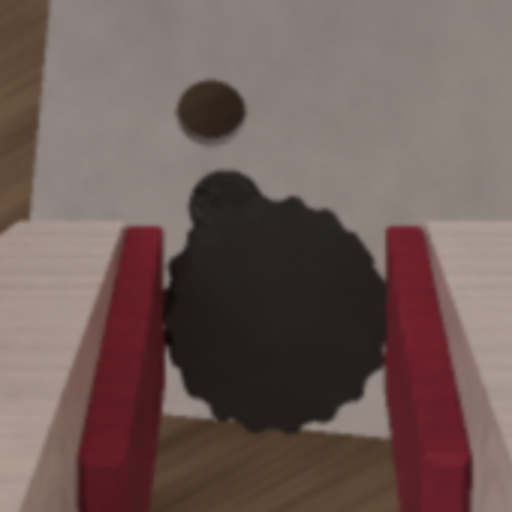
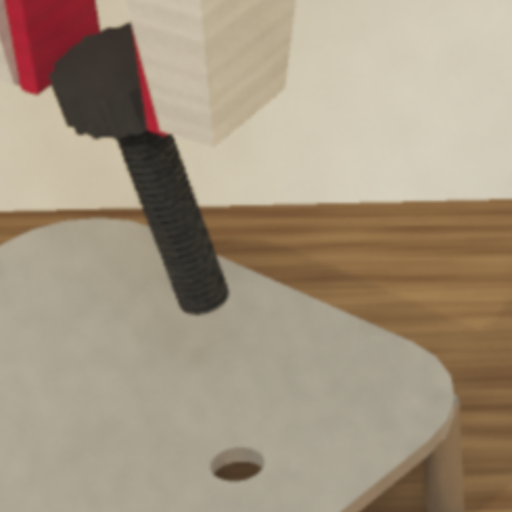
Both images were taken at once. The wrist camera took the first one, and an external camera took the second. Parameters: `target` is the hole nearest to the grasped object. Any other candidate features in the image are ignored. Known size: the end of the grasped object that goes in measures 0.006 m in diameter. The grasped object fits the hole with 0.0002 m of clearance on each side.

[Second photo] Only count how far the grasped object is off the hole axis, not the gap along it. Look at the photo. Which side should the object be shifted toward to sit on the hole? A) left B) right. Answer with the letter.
B

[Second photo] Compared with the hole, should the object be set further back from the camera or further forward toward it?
Further forward

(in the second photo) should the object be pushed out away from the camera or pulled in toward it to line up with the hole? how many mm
pulled in toward the camera, 1.0 mm

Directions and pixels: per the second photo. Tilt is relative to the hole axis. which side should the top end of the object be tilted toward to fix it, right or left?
right

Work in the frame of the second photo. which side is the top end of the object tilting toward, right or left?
left

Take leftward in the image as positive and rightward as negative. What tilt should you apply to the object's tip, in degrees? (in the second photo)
11°
